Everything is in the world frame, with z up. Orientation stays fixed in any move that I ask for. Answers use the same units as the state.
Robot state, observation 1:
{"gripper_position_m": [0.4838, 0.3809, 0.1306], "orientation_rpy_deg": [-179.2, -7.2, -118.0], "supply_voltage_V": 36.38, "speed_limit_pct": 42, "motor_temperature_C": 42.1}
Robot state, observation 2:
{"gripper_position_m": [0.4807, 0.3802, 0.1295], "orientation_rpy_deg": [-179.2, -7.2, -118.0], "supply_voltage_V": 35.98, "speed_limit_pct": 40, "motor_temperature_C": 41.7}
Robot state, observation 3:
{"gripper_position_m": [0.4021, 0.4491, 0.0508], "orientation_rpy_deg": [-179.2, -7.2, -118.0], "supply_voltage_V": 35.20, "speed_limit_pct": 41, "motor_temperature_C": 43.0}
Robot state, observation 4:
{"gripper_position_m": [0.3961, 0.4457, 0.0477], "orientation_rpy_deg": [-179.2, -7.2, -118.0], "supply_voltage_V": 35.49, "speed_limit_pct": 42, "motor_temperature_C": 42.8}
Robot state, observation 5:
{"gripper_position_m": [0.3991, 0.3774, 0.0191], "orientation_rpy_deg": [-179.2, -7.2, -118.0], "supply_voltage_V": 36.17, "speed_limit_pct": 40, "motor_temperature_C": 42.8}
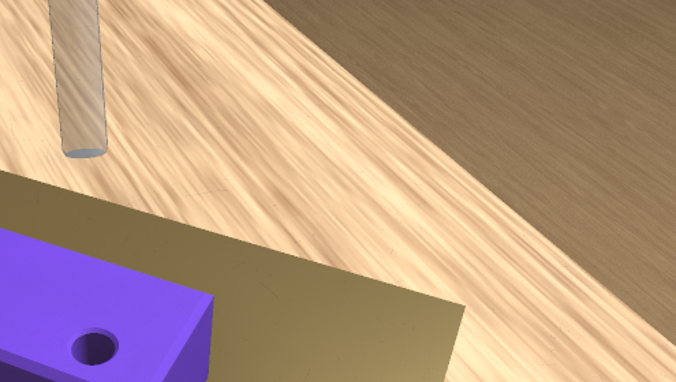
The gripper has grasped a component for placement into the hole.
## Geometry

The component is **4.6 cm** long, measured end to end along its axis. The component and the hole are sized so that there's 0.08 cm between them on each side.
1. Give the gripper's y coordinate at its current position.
0.3774
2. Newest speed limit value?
40%
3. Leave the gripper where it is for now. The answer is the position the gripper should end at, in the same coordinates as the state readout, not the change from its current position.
[0.3991, 0.3774, 0.0191]
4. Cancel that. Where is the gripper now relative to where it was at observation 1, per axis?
[-0.0847, -0.0035, -0.1115]
